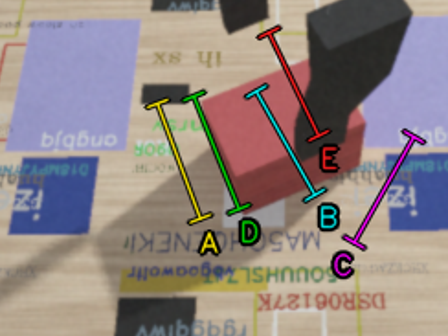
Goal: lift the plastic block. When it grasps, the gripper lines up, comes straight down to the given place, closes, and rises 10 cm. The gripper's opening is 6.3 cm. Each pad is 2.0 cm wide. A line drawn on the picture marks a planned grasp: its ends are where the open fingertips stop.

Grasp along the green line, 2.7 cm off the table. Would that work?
Yes.
